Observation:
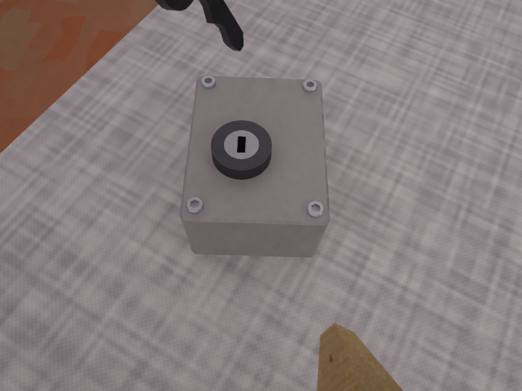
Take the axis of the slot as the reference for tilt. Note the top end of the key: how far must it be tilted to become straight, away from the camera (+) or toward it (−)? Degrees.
-3°
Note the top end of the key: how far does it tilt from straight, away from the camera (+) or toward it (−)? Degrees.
3°
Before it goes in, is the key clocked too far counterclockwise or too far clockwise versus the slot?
clockwise
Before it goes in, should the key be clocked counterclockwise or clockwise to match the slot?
counterclockwise
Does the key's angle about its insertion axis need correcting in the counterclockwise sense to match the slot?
Yes.
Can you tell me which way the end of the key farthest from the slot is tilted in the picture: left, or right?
Left
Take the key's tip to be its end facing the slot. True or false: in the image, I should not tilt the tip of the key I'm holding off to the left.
False
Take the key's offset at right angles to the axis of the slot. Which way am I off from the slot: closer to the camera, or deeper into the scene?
Deeper into the scene.
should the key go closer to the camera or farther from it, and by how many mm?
closer to the camera, 9.7 mm
